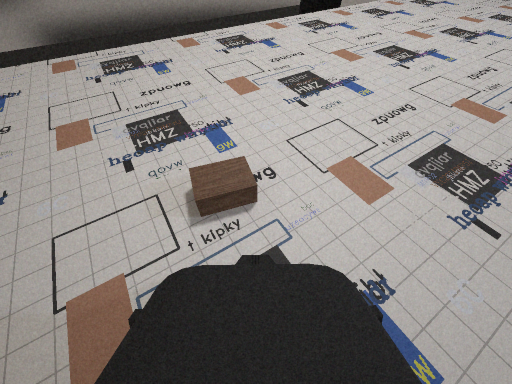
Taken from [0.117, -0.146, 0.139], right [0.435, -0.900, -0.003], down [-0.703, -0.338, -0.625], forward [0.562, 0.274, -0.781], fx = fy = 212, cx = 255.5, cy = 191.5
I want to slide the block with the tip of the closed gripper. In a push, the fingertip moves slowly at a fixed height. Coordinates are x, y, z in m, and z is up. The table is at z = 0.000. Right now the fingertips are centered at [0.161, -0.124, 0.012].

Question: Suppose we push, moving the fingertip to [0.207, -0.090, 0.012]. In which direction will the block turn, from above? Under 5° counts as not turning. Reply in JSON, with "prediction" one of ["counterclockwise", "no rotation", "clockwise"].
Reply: {"prediction": "counterclockwise"}
